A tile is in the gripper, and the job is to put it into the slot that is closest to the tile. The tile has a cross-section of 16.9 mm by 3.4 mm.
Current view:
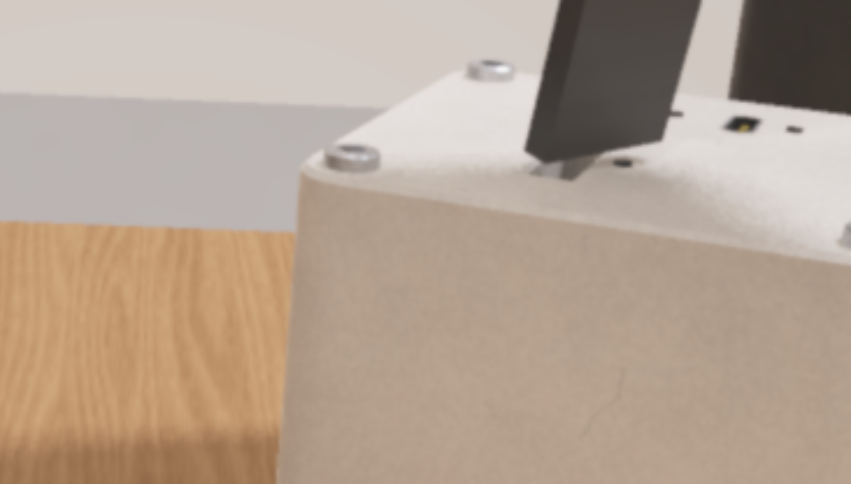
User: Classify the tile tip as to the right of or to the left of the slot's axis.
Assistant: right
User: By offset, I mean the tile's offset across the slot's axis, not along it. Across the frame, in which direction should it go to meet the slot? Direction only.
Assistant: left
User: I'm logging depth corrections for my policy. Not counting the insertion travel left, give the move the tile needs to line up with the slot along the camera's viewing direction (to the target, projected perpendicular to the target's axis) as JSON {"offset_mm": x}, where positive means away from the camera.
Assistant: {"offset_mm": 2.7}
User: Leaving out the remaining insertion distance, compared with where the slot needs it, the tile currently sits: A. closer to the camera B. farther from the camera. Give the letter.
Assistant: A
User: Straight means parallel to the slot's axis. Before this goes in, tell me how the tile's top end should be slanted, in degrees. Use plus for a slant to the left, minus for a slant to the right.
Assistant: +6°
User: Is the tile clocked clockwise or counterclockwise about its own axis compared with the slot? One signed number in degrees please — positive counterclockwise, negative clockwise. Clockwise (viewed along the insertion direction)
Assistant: -31
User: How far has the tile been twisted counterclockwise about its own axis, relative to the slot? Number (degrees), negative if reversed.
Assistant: -31
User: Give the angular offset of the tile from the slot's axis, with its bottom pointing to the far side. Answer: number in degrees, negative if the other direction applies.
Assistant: 9
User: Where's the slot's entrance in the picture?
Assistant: [568, 157]
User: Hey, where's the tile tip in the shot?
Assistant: [593, 147]
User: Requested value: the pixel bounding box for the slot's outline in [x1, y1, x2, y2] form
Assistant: [523, 136, 610, 179]
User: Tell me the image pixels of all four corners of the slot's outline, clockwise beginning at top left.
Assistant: [523, 172], [567, 136], [610, 142], [569, 179]
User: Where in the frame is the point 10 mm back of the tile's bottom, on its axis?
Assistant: [617, 55]
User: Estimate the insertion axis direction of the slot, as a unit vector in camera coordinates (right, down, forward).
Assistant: [-0.04, 0.90, 0.43]
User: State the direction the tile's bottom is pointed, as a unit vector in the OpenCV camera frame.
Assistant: [-0.11, 0.81, 0.58]
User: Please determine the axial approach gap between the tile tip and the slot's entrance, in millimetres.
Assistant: 1.9 mm
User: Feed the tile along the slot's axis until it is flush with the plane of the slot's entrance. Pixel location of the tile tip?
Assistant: [591, 165]
